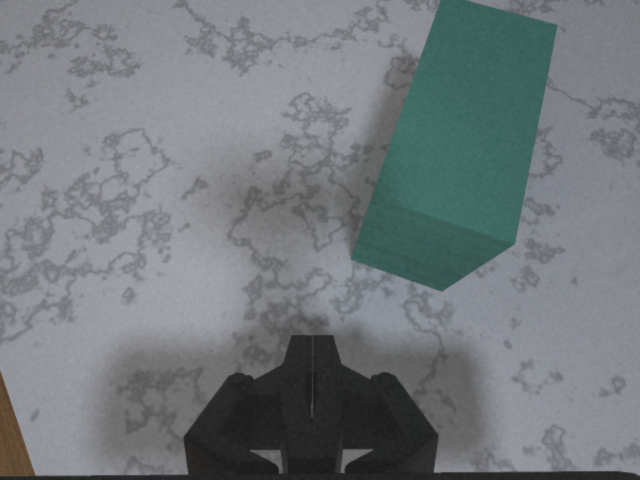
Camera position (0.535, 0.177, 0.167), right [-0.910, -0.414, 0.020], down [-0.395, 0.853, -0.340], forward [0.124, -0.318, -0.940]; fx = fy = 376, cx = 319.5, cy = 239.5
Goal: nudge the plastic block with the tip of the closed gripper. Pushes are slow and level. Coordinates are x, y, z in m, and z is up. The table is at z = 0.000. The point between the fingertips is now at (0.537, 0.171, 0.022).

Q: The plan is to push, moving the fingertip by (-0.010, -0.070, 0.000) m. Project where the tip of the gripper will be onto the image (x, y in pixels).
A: (404, 211)

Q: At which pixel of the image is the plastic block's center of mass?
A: (442, 155)

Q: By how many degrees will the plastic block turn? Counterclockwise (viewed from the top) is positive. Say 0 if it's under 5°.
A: 0

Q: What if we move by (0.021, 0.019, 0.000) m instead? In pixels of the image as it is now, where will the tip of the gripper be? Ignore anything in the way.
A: (238, 382)

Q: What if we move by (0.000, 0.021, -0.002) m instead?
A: (287, 415)

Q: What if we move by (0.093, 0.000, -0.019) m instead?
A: (125, 271)

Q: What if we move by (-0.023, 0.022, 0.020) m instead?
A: (353, 462)

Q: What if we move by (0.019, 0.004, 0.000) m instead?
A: (261, 346)
